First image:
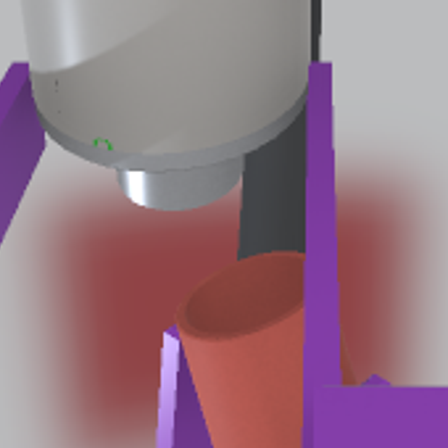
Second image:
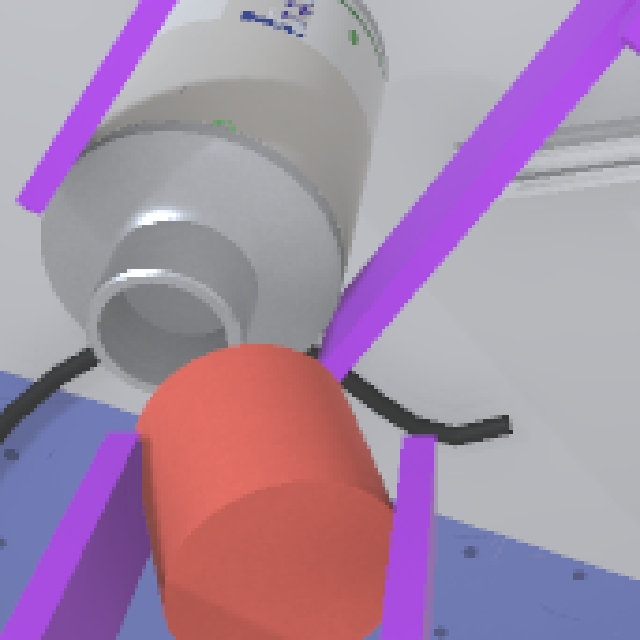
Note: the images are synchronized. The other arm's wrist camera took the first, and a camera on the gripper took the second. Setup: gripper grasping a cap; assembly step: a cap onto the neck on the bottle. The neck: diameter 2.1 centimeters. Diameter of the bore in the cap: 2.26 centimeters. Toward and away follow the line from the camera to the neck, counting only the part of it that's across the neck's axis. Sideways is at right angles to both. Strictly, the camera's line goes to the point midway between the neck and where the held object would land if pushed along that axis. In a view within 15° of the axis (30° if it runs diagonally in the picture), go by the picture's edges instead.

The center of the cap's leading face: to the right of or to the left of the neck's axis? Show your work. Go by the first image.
Leading end at (250, 292), neck at (181, 169)
Gap along the axis ≈ 18.6 mm
Pushed straight on, it lands at (247, 203)
Its miss has a component of 64.1 px to the right
Scale that way ≈ 6.18 px/mm
Offset = 64.1 / 6.18 = 10.4 mm
=> right

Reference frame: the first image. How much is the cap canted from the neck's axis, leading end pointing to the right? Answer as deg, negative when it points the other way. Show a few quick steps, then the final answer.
Leading end at (250, 292)
20 mm back along its center line: (281, 399)
If it were straight, that would be at (253, 378)
The difference has a component of 25.2 px to the right
At about 5.81 px/mm, that's 25.2 / 5.81 = 4.3 mm
Its back end leans asin(4.3 / 20) = 12° that way, so its leading end points to the left
=> -12

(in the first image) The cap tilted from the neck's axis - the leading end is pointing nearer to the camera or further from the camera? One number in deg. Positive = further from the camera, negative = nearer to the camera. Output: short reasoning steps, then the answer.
Leading end at (250, 292)
20 mm back along its center line: (281, 399)
If it were straight, that would be at (253, 378)
The difference has a component of 29.7 px nearer to the camera
At about 4.94 px/mm, that's 29.7 / 4.94 = 6.0 mm
Its back end leans asin(6.0 / 20) = 17° that way, so its leading end points further from the camera
=> 17

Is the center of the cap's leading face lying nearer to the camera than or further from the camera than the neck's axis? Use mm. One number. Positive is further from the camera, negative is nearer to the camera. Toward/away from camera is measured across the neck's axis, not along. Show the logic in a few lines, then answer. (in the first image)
The first image: leading end at (250, 292), neck at (181, 169)
The second image: leading end at (244, 435), neck at (162, 336)
Let g be the gap along the axis, d the offset away from the first image's camera, and s the offset to the right in the first image
s ≈ 10.4 mm
In the first image it looks 21.0 mm out along the axis: 0.79 g - 0.62 d + 0.02 s = 21.0
In the second image it looks 7.6 mm out along the axis: 0.65 g + 0.72 d + 0.26 s = 7.6
Solving: g = 18.5 mm, d = -9.9 mm
=> -9.9
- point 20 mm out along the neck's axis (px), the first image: (187, 261)
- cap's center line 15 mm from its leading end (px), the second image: (268, 513)
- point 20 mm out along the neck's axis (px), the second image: (123, 438)
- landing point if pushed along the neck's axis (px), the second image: (270, 340)

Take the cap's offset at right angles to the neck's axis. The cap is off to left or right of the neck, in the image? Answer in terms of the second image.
Right

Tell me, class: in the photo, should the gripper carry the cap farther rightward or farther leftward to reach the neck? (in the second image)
It should carry it farther leftward.
